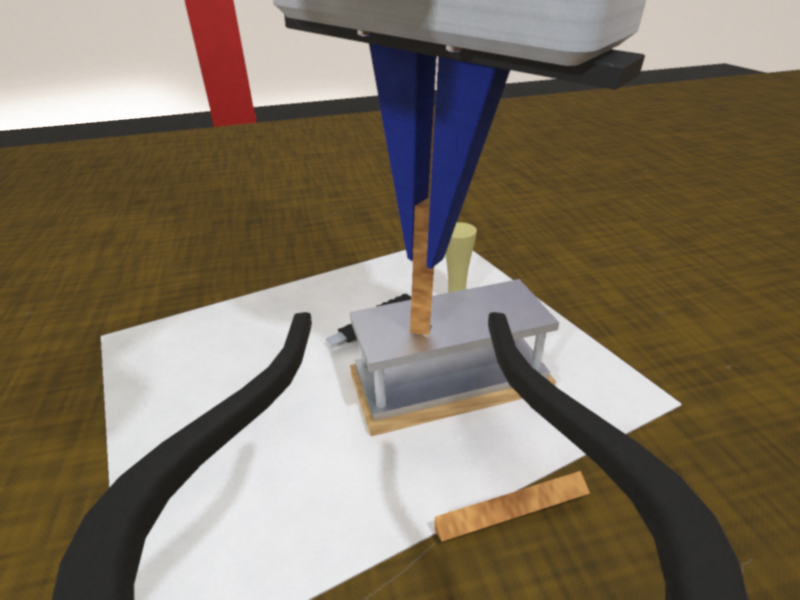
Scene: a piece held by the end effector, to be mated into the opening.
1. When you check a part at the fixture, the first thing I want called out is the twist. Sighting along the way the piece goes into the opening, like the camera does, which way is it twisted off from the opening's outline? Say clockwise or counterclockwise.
counterclockwise

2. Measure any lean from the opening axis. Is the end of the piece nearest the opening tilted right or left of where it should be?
left

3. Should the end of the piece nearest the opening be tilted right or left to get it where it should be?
right

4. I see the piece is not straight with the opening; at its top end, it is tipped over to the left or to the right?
It is tipped to the right.

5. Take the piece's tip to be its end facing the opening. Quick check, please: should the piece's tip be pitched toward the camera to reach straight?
Yes

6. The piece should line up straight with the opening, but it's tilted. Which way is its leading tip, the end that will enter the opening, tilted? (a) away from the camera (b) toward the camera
a

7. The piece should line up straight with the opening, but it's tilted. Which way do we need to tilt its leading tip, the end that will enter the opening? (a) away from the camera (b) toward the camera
b

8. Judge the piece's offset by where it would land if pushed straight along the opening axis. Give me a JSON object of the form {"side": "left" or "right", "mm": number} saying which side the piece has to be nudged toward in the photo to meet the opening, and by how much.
{"side": "right", "mm": 2}

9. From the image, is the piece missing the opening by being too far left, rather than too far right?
Yes
